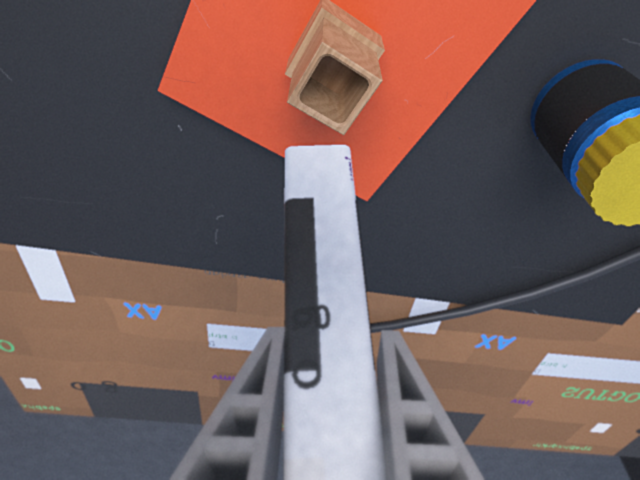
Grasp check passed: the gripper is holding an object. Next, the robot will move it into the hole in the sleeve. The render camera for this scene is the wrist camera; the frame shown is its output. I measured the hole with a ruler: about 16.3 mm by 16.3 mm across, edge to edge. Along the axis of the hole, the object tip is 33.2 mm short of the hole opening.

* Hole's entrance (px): x=333, y=92
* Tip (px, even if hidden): x=317, y=166
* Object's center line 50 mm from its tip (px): x=328, y=364
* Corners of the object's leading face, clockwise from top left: x=287, y=146, x=347, y=144, x=344, y=184, x=290, y=186
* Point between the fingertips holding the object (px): x=332, y=346
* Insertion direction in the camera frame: [0.02, -0.66, 0.75]
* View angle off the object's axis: 46.5 deg
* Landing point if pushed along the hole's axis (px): x=320, y=109

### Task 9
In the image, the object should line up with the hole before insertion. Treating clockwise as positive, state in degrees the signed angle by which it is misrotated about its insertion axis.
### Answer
-31.4°

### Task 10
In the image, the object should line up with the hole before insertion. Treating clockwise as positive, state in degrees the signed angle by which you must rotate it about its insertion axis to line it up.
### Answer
+31.4°

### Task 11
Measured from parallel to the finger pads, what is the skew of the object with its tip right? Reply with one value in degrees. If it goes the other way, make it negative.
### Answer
-4.8

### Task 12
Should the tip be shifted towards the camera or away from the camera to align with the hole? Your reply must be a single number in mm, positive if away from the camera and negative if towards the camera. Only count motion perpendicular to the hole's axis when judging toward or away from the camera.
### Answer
-5.4

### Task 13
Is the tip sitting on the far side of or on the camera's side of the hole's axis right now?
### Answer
Far side

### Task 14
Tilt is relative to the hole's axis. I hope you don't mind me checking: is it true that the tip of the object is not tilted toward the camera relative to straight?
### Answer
No

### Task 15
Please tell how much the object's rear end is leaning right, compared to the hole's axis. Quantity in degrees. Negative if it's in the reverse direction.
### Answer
+4.0

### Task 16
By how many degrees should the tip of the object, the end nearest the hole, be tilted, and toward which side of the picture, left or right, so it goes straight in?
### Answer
4.0° to the right
